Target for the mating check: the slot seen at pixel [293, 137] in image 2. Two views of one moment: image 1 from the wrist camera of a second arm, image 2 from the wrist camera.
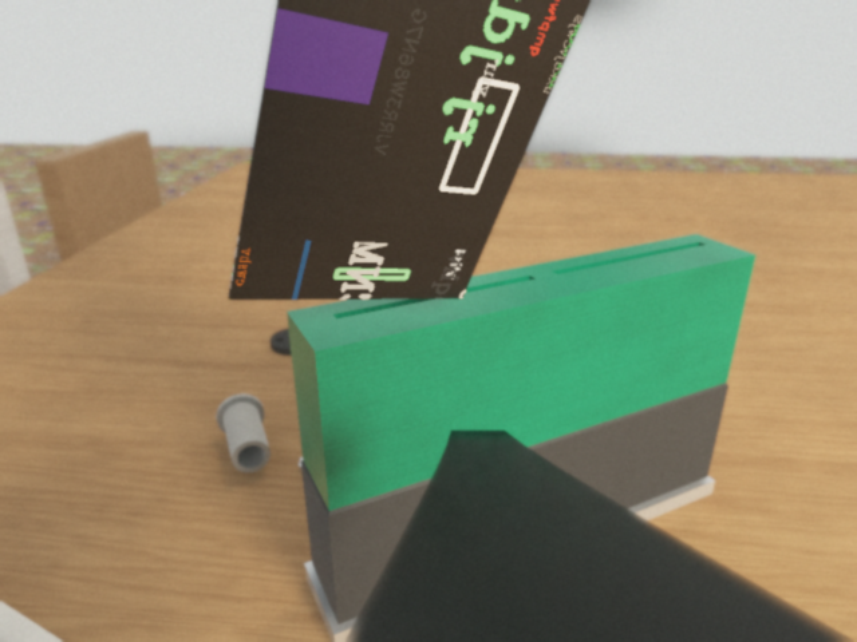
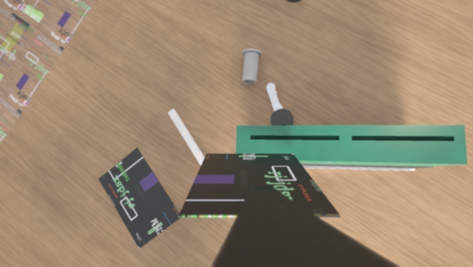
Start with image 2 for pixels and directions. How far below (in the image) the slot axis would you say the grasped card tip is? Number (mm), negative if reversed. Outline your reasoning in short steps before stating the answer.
Leading end at [249, 154], slot at [293, 137]
Gap along the axis ≈ 8.9 mm
Pushed straight in, it lands at [251, 155]
Its miss has a component of 16.8 px toward the bottom of the picture
Scale that way ≈ 1.54 px/mm
Offset = 16.8 / 1.54 = 10.9 mm
So: 10.9
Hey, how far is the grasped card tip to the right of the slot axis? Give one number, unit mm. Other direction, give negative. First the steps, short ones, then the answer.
Leading end at [249, 154], slot at [293, 137]
Gap along the axis ≈ 8.9 mm
Pushed straight in, it lands at [251, 155]
Its miss has a component of 41.8 px to the left
Scale that way ≈ 1.55 px/mm
Offset = 41.8 / 1.55 = 27.0 mm
So: -27.0
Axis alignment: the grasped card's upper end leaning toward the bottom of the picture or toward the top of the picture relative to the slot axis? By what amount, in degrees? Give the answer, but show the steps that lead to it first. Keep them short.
Leading end at [249, 154]
50 mm back along its center line: [253, 180]
If it were straight, that would be at [232, 146]
The difference has a component of 34.1 px toward the bottom of the picture
At about 2.2 px/mm, that's 34.1 / 2.2 = 15.5 mm
Its upper end leans asin(15.5 / 50) = 18° that way, so its leading end points toward the top of the picture
So: Down, 18°
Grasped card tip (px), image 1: [356, 298]
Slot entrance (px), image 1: [440, 295]
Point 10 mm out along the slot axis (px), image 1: [440, 258]
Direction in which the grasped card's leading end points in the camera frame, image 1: [-0.31, 0.76, 0.57]
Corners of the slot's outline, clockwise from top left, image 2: [250, 135], [339, 135], [339, 140], [250, 139]
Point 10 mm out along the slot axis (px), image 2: [293, 135]
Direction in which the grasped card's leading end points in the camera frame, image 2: [0.00, -0.18, 0.98]
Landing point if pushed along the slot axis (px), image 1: [358, 335]
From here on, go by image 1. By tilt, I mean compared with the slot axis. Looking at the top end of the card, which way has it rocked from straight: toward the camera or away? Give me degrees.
Toward the camera, 12°
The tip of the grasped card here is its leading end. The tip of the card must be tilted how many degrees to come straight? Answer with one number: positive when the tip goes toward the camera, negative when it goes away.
+12°
